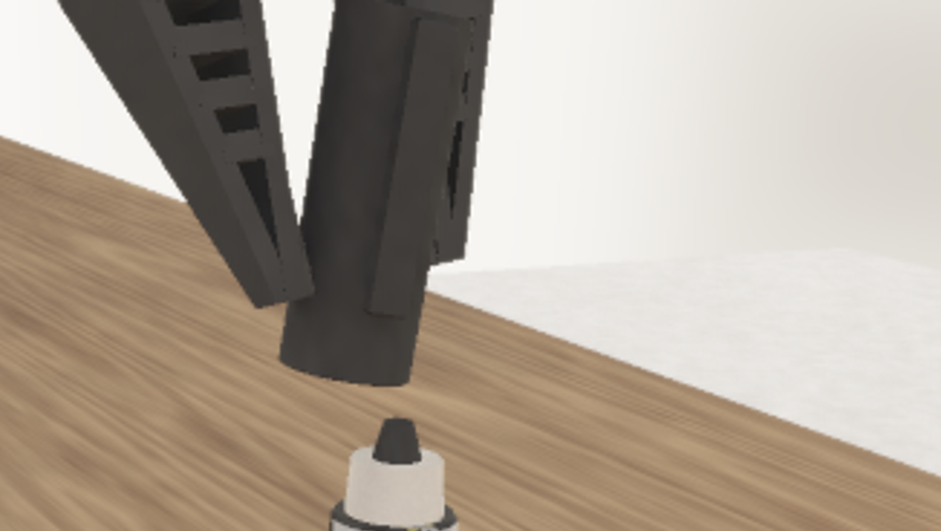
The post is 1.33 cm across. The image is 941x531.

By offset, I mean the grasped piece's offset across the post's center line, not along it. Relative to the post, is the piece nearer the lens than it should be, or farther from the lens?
Nearer
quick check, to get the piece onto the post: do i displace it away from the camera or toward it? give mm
away from the camera, 6 mm
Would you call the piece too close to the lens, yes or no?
Yes
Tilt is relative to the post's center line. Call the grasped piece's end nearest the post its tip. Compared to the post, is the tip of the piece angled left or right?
Left.
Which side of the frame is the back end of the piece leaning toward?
Right
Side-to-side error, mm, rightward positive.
-7 mm
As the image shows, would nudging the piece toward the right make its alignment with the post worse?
No
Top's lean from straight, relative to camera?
4.6° away from the camera.
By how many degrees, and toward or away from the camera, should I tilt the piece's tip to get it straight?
4.6 degrees, away from the camera.
